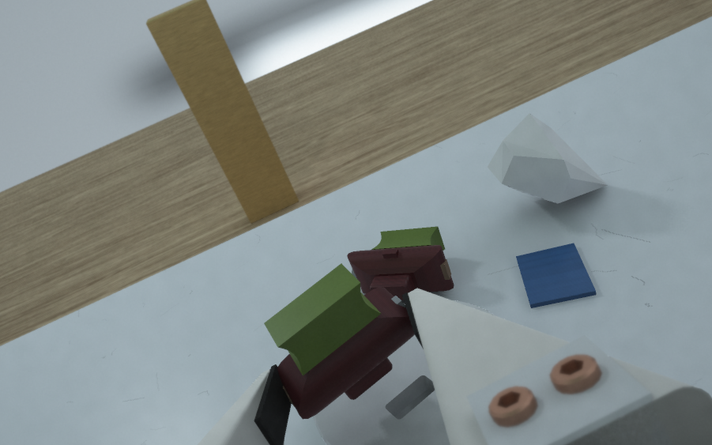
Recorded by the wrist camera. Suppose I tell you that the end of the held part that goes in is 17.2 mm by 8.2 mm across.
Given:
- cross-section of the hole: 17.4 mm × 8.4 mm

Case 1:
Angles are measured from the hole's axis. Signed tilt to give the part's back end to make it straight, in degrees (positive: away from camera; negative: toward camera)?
+3°
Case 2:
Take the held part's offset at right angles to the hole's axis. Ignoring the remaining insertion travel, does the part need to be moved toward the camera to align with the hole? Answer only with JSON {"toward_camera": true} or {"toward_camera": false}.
{"toward_camera": true}
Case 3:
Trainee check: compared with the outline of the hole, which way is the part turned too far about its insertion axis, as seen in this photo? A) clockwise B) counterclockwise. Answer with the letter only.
A
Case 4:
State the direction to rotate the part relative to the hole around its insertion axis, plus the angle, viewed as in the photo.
counterclockwise, 9°
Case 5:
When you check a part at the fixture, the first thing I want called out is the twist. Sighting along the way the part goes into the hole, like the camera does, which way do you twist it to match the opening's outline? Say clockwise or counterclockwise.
counterclockwise
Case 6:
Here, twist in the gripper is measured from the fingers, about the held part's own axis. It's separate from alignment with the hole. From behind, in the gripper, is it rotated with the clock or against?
against
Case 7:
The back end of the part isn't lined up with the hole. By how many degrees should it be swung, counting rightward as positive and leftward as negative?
+8°
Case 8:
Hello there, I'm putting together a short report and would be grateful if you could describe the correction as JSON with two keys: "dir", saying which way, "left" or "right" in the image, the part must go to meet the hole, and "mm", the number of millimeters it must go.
{"dir": "right", "mm": 10.2}
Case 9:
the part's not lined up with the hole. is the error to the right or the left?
to the left
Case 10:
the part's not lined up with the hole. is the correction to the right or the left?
to the right
